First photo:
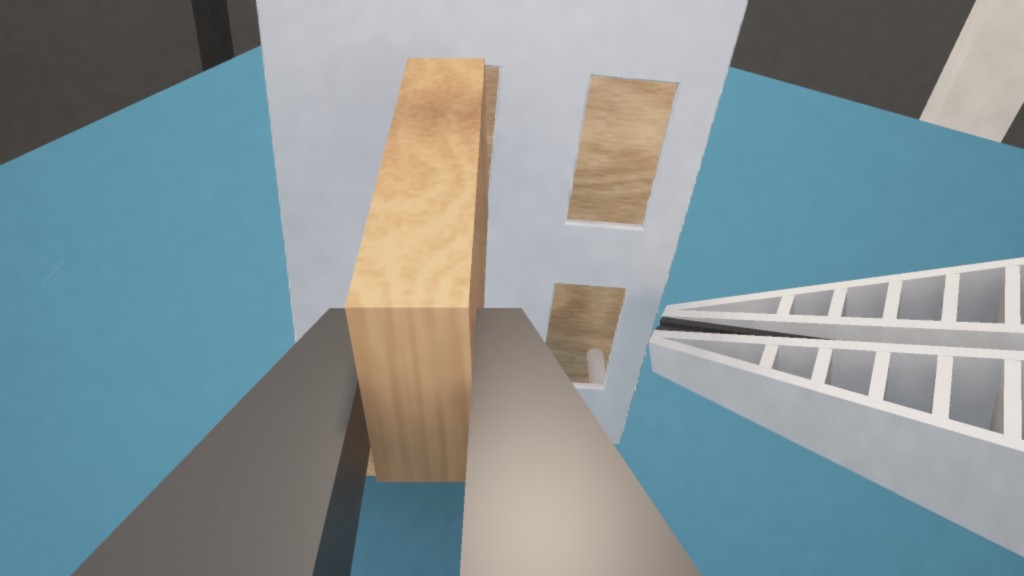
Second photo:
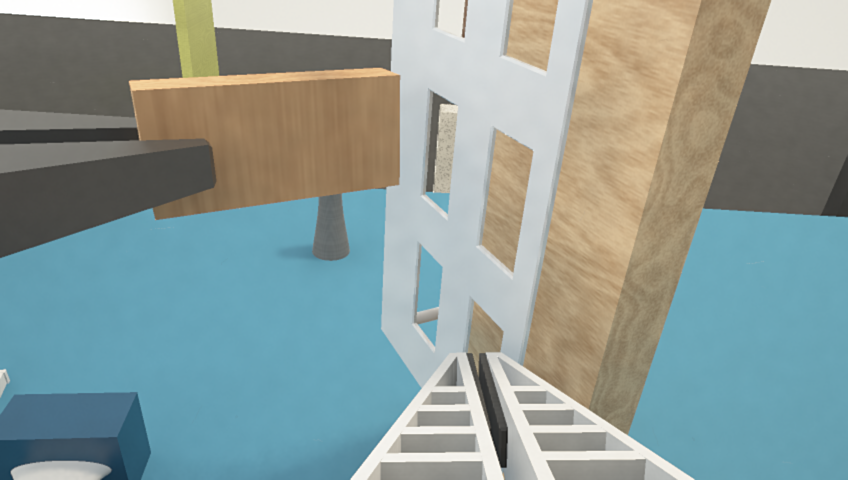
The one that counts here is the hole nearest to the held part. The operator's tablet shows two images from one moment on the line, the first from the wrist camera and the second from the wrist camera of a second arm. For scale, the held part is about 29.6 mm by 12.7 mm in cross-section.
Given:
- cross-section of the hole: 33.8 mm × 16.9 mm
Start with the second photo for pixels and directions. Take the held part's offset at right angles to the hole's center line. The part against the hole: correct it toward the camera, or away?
away

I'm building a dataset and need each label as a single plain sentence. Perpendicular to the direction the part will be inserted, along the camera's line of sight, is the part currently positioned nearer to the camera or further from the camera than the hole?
It is positioned nearer to the camera.

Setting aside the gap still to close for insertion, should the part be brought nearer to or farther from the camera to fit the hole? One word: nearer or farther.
farther

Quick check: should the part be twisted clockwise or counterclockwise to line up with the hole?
clockwise

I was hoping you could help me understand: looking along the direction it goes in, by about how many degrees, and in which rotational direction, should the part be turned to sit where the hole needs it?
5° clockwise

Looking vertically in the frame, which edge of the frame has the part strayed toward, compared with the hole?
The top edge
